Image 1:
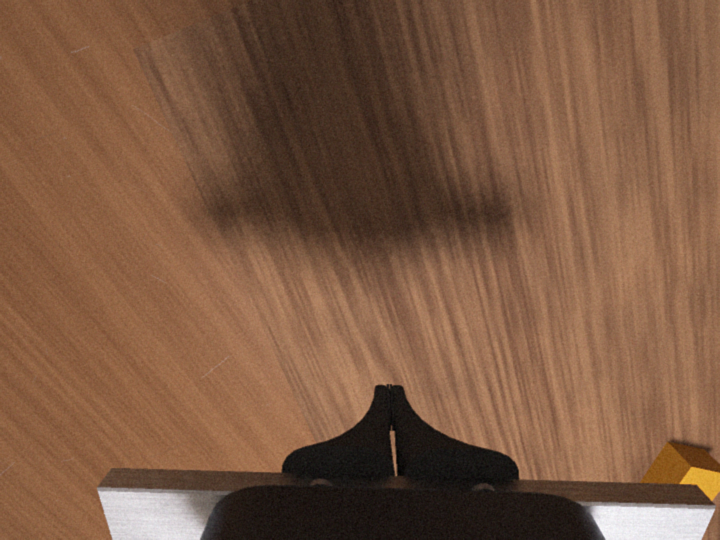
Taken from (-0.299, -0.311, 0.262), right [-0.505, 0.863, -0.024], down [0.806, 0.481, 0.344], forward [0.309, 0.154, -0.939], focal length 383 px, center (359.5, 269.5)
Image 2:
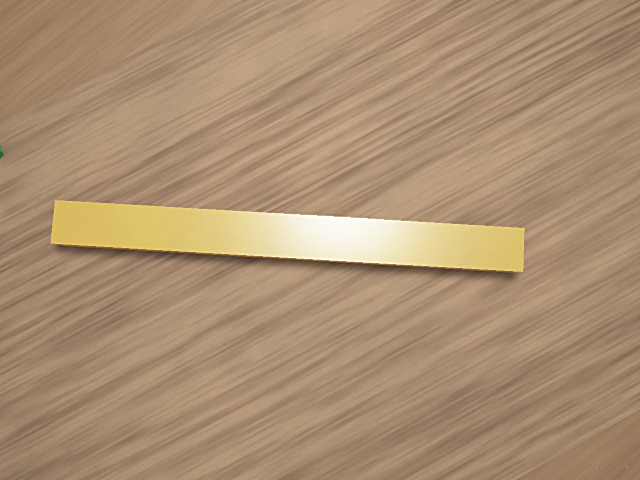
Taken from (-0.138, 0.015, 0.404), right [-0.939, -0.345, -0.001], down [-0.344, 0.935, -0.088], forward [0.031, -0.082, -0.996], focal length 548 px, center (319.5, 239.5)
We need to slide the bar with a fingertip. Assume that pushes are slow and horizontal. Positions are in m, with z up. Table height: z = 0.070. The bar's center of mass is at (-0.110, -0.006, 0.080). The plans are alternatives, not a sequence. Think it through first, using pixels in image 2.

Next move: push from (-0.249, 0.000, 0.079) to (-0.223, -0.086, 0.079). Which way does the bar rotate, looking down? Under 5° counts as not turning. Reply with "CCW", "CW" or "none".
Center of mass: (288, 237)
Path: (507, 329) to (512, 178)
Looking along the push, its line passes 0.132 m right of the center of mass.
Pushing on the right turns it counterclockwise.
Answer: CCW

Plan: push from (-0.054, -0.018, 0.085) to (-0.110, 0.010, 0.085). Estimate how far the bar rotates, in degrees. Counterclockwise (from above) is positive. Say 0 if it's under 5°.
Center of mass: (288, 237)
Path: (206, 186) to (278, 263)
Looking along the push, its line passes 0.015 m right of the center of mass.
Pushing on the right turns it counterclockwise.
Answer: 13

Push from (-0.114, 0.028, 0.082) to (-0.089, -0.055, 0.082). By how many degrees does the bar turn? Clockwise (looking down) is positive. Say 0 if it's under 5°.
Center of mass: (288, 237)
Path: (274, 293) to (284, 149)
Looking along the push, its line passes 0.006 m left of the center of mass.
Pushing on the left turns it clockwise.
Answer: 27

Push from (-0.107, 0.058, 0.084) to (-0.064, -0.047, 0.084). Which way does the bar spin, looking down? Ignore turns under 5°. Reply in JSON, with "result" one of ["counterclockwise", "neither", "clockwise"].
Center of mass: (288, 237)
Path: (245, 339) to (240, 146)
Looking along the push, its line passes 0.027 m left of the center of mass.
Pushing on the left turns it clockwise.
Answer: {"result": "clockwise"}
